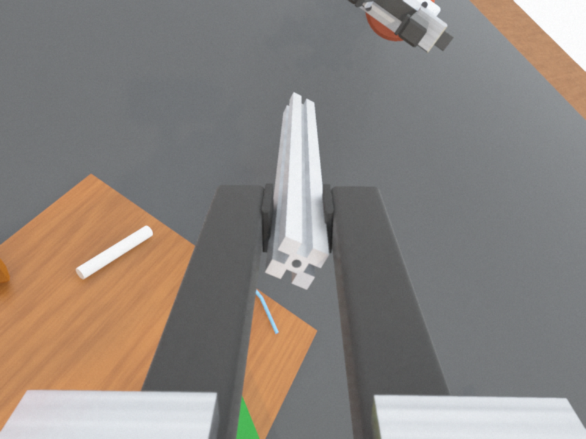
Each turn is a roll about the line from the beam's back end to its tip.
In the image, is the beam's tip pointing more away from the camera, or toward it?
Away
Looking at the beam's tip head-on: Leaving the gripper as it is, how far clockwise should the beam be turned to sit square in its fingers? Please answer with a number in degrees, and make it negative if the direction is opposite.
26.1
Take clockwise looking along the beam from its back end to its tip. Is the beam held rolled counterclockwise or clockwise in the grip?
Clockwise
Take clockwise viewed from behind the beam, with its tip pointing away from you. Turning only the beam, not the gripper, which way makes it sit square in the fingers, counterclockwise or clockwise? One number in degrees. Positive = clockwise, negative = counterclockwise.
-26.1
